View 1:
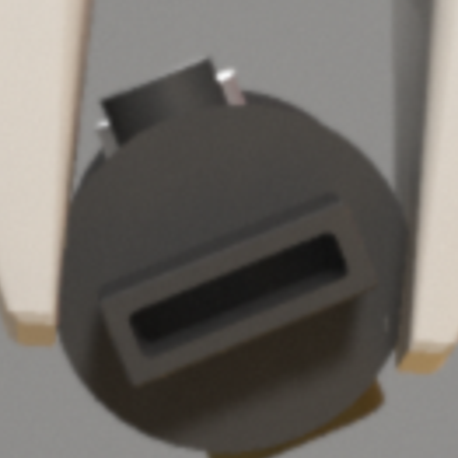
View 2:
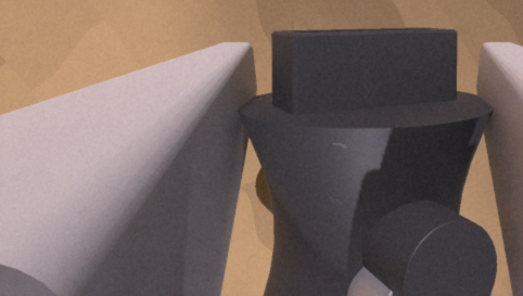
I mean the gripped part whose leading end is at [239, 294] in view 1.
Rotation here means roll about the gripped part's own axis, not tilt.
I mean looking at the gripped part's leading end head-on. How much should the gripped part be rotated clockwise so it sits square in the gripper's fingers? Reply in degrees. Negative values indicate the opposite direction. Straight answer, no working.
27.2
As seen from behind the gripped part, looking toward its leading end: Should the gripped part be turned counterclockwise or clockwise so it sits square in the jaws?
Counterclockwise
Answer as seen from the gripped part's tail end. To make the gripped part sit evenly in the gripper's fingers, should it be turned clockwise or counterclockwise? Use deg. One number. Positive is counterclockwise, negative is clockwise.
27.2
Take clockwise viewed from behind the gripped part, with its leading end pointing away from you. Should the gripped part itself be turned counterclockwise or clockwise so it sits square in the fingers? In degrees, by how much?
Counterclockwise, 27.2°
